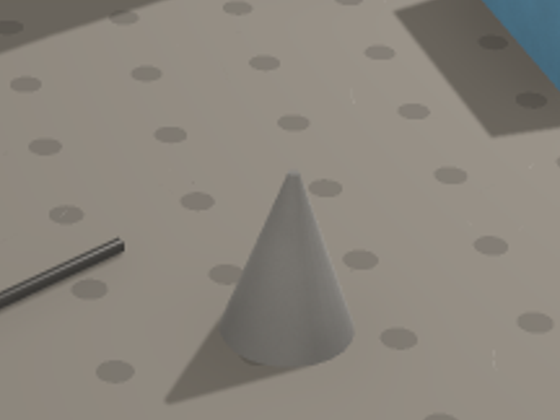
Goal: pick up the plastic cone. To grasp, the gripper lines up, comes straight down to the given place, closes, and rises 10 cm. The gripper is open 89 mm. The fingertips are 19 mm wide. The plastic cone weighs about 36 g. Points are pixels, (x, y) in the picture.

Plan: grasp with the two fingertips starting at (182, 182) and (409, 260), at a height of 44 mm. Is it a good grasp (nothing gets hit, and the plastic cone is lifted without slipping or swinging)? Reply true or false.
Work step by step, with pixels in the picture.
Way in: clear.
The fingers overlap it by 19 mm from their tips.
Width at the pads: 15 mm
Once gripped, the pads press on it about 20° from head-on.
Weight: about 36 g
Center of mass: (288, 286), 0 mm horizontally from the middle of where it's gripped
The pads can hold that.
Answer: true
